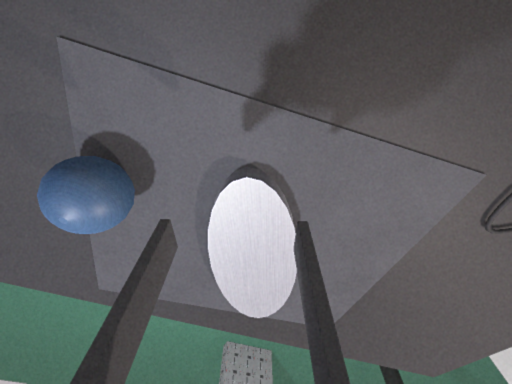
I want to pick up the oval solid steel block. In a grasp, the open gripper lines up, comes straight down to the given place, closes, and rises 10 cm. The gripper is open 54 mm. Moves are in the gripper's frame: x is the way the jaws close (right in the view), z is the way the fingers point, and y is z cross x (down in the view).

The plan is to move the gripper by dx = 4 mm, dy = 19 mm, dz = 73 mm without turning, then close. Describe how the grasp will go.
It slips out of the fingers as they lift.

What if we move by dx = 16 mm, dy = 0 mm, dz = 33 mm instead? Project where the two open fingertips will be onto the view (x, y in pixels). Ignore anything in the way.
(221, 191) and (315, 193)

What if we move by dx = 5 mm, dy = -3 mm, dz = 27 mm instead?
(198, 192) and (297, 194)

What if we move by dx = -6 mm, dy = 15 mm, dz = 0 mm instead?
(169, 254) and (279, 255)

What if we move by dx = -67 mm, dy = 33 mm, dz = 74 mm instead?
(129, 195) and (195, 196)
